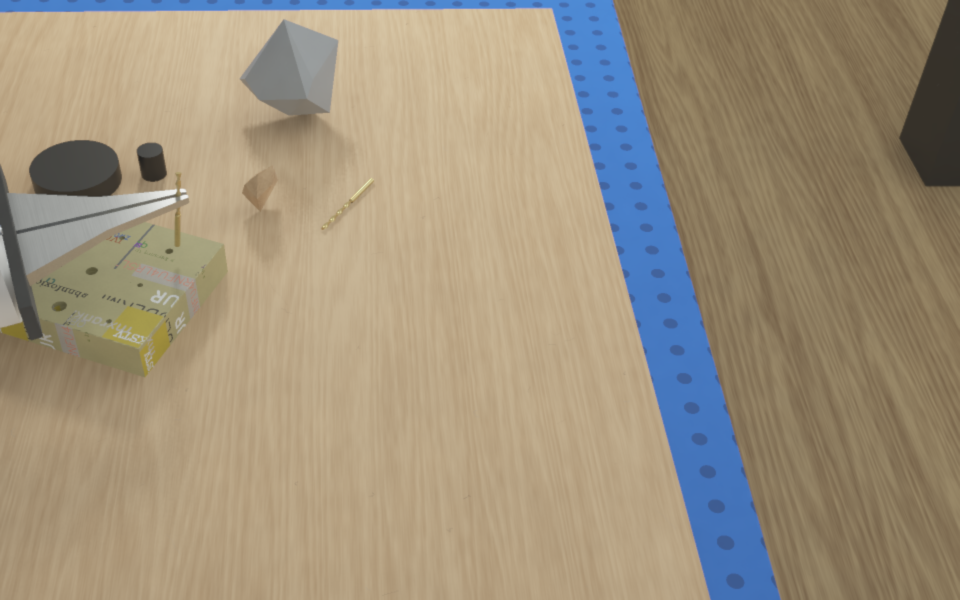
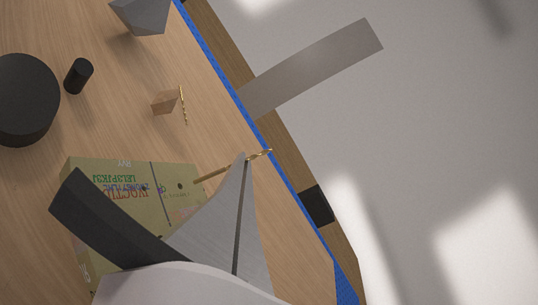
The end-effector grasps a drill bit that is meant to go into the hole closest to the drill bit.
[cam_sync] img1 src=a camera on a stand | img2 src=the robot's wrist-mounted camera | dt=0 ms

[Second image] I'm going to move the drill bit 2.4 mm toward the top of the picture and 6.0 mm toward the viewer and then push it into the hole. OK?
Not yet. Tilt the drill bit's tail end 6 deg toward the top of the picture and 10 deg toward the viewer, pivoting on its leading end. Then make that move, and guide it straight in.
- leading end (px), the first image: (177, 245)
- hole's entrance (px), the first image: (169, 251)
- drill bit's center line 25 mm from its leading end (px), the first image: (177, 213)
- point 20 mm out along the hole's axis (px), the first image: (163, 222)
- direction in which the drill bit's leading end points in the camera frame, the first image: [-0.21, 0.63, 0.75]
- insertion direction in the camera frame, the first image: [-0.04, 0.73, 0.69]
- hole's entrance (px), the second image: (180, 186)
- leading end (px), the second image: (193, 182)
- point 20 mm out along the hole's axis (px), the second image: (202, 173)
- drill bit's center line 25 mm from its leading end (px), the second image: (227, 168)
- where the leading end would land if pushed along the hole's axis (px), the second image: (187, 186)
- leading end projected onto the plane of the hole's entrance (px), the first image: (179, 254)
